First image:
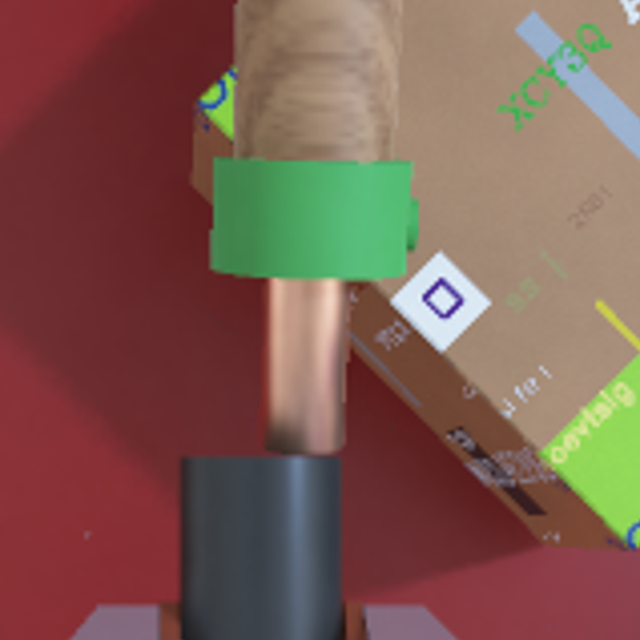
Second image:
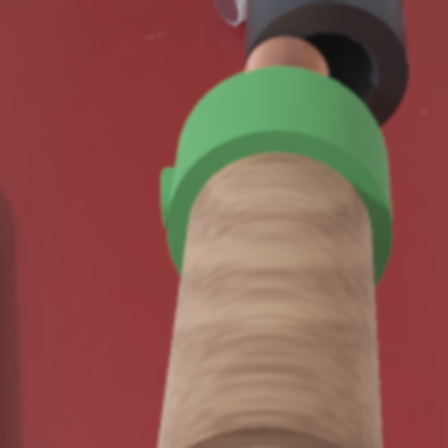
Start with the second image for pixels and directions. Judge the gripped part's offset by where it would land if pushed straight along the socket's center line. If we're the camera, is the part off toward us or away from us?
toward us

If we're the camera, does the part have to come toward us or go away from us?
away from us

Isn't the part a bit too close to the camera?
Yes

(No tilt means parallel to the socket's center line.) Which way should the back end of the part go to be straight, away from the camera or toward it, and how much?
Away from the camera, 13 degrees.

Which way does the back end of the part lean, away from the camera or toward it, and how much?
Toward the camera, 13 degrees.

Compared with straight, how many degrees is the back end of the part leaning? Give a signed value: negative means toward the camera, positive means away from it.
-13°

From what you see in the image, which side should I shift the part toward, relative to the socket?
The right

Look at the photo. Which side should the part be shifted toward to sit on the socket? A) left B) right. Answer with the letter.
B
